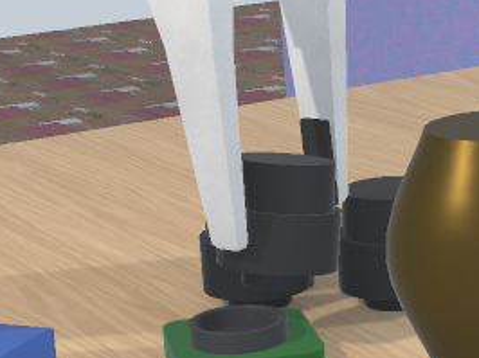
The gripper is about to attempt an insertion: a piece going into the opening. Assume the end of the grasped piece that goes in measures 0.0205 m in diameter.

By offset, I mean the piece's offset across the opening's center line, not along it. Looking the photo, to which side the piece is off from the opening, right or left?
Right
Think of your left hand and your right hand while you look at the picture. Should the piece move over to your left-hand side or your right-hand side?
It should move over to the left-hand side.
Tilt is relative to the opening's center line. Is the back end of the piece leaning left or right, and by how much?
Right, 7.3°
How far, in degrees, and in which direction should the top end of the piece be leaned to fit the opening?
7.3° to the left
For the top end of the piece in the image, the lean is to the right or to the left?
right
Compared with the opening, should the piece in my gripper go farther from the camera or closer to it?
It should go closer to the camera.
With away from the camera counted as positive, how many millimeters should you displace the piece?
-11.5 mm
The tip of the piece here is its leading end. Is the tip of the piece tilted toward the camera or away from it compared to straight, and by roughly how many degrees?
Toward the camera, 6.1°
